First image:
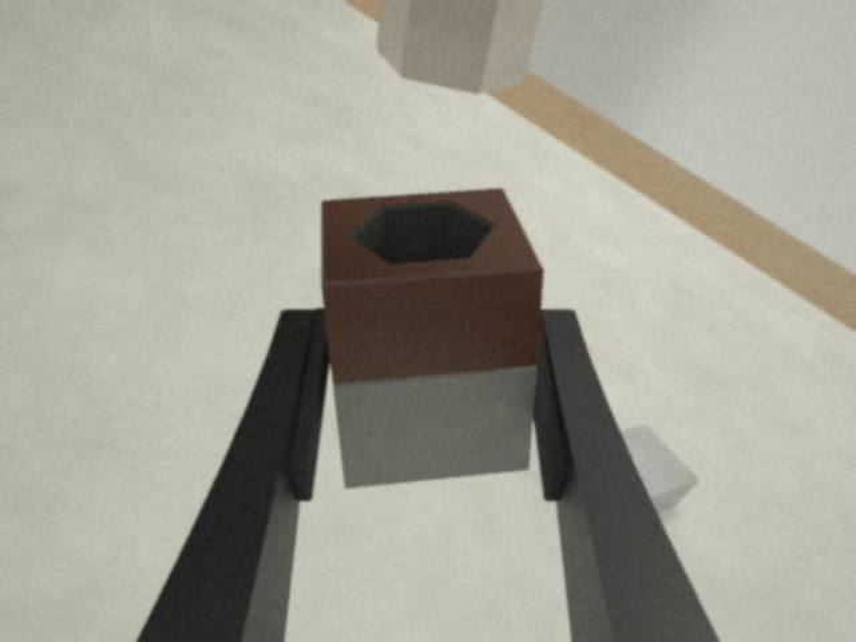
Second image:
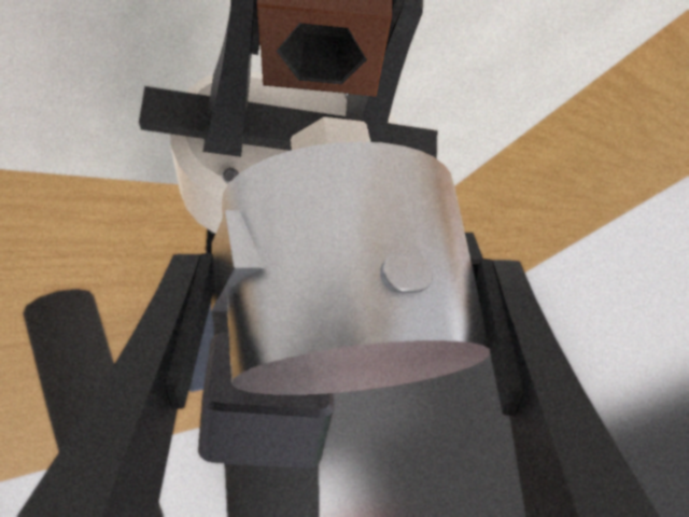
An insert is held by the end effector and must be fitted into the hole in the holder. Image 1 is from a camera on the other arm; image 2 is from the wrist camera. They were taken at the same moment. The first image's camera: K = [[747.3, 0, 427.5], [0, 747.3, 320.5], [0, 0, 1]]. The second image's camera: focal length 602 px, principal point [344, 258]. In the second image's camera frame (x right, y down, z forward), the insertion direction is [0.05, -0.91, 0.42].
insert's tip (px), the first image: [448, 68]
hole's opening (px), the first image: [422, 229]
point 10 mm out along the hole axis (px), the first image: [420, 146]
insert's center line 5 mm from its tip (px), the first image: [458, 16]
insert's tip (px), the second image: [331, 140]
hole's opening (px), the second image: [321, 55]
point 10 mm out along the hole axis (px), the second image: [318, 97]
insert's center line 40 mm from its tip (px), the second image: [362, 362]
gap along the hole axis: 18.3 mm
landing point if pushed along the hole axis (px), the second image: [337, 60]
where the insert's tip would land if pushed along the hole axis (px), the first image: [449, 231]
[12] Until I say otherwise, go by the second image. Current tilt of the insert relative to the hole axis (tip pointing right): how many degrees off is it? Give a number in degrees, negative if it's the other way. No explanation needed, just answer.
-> -10
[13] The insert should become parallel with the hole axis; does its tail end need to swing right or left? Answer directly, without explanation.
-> left
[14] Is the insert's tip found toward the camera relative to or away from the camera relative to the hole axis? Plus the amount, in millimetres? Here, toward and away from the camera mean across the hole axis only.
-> away, 0.9 mm
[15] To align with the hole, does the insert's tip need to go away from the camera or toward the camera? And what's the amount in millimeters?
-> toward, 0.9 mm
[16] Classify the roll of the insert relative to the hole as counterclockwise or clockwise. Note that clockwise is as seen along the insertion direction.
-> clockwise
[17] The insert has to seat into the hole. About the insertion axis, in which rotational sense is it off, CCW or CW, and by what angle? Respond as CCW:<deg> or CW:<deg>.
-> CW:16
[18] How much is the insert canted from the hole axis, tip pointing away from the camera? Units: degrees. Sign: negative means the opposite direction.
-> -3
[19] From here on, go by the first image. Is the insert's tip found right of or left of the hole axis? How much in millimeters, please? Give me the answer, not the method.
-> right, 3.1 mm
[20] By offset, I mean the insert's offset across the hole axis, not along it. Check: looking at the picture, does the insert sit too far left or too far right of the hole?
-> Too far right
